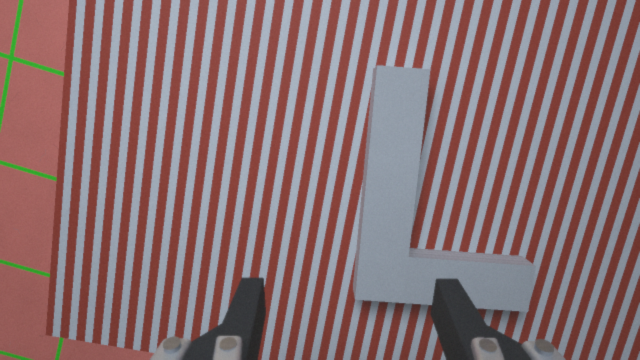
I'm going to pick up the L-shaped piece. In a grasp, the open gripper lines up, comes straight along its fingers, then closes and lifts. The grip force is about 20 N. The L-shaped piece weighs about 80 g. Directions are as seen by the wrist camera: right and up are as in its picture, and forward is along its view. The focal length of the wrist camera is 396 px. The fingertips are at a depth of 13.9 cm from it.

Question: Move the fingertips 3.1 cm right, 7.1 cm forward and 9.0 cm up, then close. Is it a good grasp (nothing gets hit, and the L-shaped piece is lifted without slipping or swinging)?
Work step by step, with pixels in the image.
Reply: Open fingertips: (342, 88) and (453, 88)
Their height above the table: 1.1 cm
Way in: clear.
The fingers overlap it by 0.7 cm from their tips.
Width at the pads: 2.8 cm
Once gripped, the pads press on it head-on.
Weight: about 80 g
Center of mass: (416, 220)
The pads can hold that.
Answer: Yes

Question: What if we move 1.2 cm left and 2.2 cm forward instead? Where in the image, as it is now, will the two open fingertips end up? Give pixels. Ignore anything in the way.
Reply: (241, 280) and (386, 281)

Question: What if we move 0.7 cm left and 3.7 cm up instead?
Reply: (244, 191) and (412, 192)

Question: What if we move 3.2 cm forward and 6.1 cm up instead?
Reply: (275, 132) and (411, 133)

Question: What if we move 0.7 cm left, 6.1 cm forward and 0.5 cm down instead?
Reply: (267, 270) and (384, 271)
